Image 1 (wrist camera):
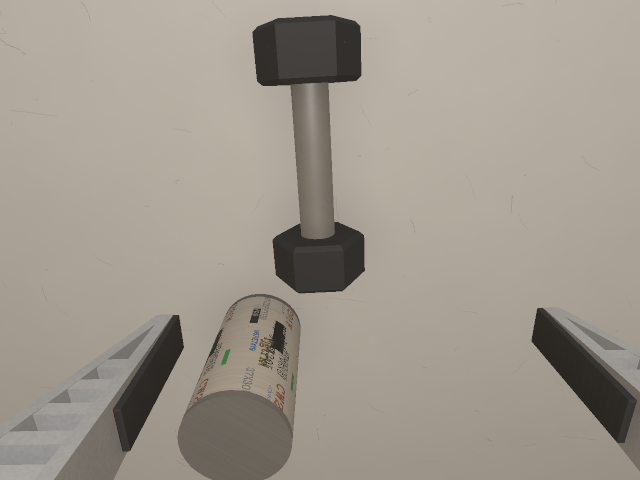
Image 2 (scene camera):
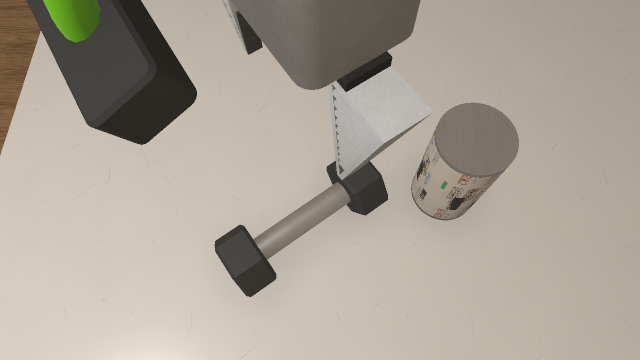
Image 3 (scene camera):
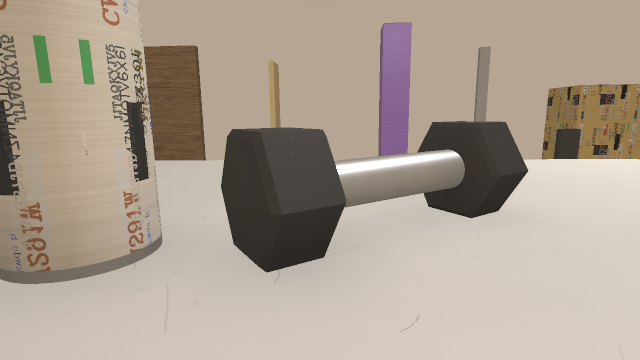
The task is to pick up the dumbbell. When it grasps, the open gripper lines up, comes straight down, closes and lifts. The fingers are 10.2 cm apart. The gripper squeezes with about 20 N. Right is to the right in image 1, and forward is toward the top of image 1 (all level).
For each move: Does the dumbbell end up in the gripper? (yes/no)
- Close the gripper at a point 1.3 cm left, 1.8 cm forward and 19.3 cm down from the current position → yes
